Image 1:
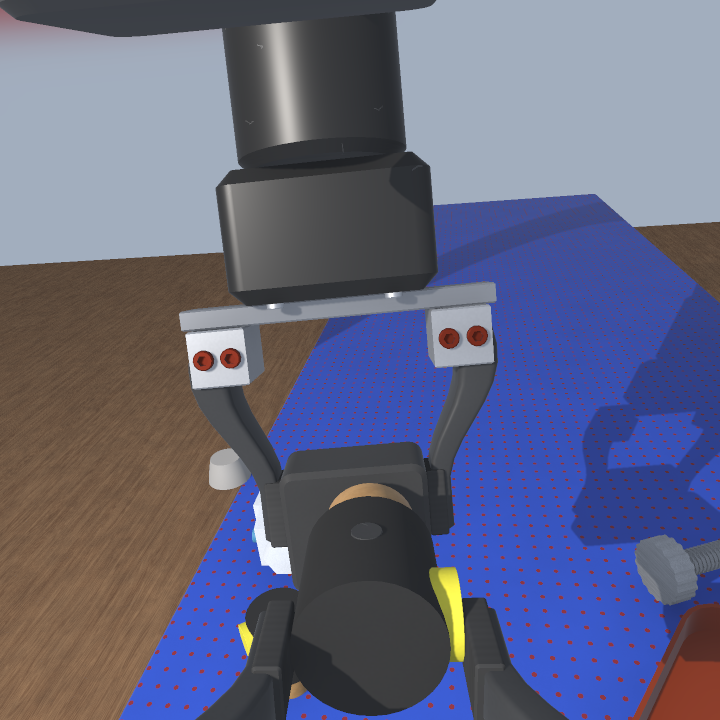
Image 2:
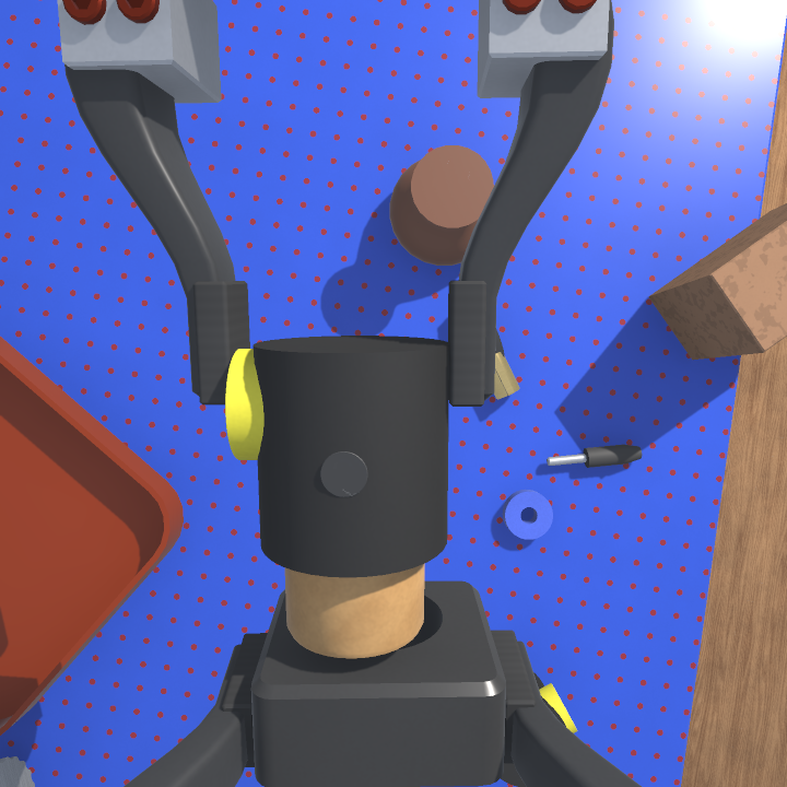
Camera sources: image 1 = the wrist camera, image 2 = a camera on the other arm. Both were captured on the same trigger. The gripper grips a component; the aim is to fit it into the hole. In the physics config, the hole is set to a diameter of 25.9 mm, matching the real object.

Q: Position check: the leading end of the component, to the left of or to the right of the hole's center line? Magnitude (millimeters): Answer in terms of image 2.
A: Left, 4.5 mm
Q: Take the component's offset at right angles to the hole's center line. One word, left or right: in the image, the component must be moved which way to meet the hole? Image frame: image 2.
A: right
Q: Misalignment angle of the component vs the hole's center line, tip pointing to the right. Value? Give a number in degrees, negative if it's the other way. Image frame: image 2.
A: 0
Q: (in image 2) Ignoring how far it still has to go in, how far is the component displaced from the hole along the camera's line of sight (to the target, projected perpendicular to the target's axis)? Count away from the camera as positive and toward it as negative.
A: -9.8 mm
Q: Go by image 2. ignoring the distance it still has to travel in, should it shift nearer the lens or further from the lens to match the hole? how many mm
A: further from the lens, 9.8 mm
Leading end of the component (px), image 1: [370, 520]
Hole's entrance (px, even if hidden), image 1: [359, 544]
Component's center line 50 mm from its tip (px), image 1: [369, 642]
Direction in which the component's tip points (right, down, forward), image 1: [0.02, -0.26, 0.96]
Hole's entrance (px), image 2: [379, 615]
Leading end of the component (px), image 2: [355, 622]
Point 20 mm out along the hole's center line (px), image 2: [378, 522]
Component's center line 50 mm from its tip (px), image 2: [352, 356]
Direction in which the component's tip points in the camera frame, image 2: [0.00, 0.99, 0.16]
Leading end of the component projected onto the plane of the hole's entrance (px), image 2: [356, 642]
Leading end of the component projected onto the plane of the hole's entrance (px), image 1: [370, 513]
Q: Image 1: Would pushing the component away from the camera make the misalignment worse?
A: No
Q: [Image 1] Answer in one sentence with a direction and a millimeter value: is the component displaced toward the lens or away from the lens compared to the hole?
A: It is displaced 10.4 mm toward the lens.
